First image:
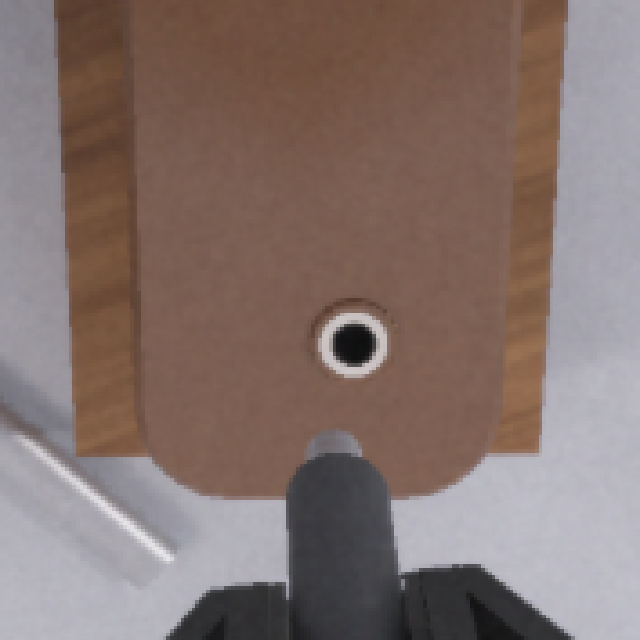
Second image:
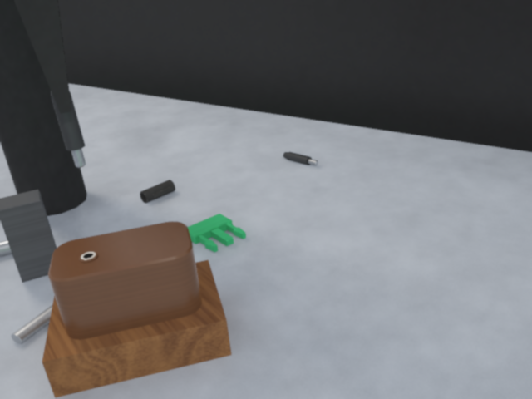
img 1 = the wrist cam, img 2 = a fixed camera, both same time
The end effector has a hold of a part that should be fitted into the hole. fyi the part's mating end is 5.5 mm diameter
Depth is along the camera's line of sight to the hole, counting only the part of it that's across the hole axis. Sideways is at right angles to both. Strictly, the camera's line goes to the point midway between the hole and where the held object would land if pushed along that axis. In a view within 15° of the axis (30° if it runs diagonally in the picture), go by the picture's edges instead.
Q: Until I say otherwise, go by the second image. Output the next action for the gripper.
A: Shift the part 8.7 mm to the left and 3.2 mm nearer to the camera. Then push it straight in.
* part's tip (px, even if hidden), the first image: (333, 451)
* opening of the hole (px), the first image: (353, 344)
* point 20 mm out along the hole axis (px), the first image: (361, 404)
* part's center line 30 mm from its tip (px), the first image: (345, 593)
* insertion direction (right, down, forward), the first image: [-0.05, -0.46, 0.89]
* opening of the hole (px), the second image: (88, 255)
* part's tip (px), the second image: (81, 166)
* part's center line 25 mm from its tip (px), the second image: (68, 122)
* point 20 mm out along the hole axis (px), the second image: (79, 225)
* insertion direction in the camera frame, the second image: [0.09, 0.89, 0.44]
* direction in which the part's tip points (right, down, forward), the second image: [0.11, 0.89, 0.45]
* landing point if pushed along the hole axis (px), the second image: (102, 249)
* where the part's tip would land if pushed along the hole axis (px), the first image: (317, 281)
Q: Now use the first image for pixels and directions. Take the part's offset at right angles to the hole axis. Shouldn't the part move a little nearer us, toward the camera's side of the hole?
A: No
